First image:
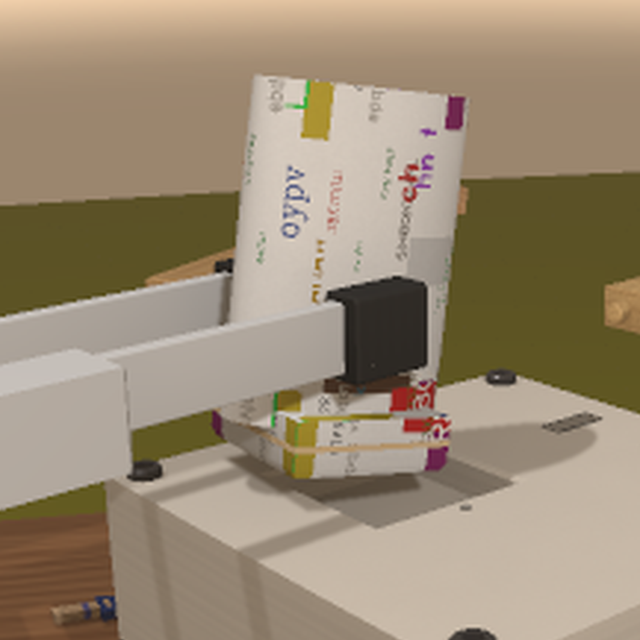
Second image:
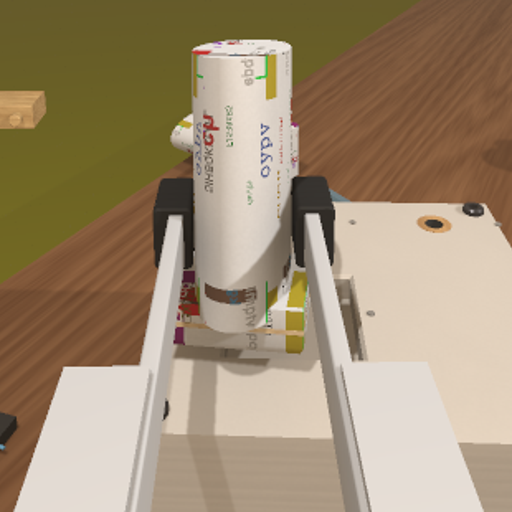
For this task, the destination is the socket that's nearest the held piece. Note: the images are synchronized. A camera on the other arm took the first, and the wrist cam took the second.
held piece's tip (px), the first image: (325, 452)
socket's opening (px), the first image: (392, 477)
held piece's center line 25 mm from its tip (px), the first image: (339, 318)
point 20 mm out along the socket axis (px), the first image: (390, 371)
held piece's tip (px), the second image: (244, 316)
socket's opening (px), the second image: (292, 312)
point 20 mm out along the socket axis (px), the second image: (292, 242)
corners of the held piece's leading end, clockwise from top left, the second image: (198, 285), (308, 292), (300, 354), (169, 343)
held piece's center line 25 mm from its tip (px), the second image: (243, 218)
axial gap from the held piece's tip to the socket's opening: 2.8 mm
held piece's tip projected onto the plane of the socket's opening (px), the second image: (244, 326)
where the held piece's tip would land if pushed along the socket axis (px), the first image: (326, 467)

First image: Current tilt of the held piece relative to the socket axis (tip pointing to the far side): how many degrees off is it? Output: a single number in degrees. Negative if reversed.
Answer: -6

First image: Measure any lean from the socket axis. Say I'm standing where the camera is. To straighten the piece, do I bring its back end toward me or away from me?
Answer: Toward

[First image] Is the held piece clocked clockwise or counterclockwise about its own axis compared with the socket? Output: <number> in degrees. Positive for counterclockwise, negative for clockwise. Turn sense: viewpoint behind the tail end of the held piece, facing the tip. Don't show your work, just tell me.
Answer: -6

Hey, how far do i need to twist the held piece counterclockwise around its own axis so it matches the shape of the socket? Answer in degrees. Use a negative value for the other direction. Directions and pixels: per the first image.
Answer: 6

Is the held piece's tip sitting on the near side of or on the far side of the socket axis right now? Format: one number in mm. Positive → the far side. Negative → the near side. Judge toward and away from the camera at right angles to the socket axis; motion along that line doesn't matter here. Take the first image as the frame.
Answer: 5.9

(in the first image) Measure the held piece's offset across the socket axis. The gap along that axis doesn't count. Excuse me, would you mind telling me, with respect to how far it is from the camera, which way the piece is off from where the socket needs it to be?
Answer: Too far from the camera

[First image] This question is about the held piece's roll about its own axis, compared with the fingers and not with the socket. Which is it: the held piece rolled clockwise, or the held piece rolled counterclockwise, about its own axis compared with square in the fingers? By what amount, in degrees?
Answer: 9° clockwise

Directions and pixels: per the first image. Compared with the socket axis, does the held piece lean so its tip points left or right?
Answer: left

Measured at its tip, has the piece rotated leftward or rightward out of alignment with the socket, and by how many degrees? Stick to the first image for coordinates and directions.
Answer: Leftward, 7°

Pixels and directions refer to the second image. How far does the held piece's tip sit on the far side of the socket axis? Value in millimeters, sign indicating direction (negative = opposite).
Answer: -5.8

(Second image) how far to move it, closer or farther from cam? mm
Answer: farther, 5.8 mm
